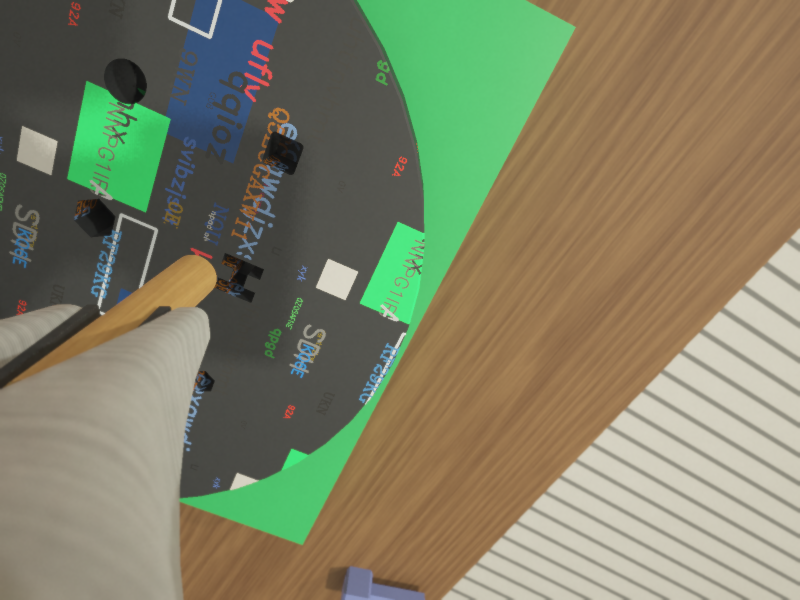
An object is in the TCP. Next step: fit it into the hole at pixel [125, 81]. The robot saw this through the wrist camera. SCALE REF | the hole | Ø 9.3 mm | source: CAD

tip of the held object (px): [195, 275]
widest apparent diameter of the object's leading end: 45 px
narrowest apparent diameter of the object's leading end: 38 px
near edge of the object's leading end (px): [214, 268]
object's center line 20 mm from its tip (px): [136, 324]
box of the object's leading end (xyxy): [173, 254, 216, 295]
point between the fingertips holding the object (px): [133, 322]
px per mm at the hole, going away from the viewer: 4.3
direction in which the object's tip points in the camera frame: [0.06, -0.38, 0.92]
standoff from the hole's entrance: 38.2 mm
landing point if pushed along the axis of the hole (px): [256, 217]
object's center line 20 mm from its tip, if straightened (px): [140, 327]
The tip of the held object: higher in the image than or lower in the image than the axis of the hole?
lower
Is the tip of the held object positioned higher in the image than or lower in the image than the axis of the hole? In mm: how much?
lower, 36.8 mm
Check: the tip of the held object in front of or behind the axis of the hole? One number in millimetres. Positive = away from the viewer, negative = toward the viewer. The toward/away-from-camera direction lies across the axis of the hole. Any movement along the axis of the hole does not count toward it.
-13.5
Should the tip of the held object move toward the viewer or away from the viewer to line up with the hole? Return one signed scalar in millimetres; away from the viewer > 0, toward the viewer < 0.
13.5
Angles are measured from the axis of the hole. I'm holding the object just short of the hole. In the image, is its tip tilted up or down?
Down
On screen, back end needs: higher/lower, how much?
Lower, 1.6°
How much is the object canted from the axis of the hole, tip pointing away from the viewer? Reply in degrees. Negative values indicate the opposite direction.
-0.6
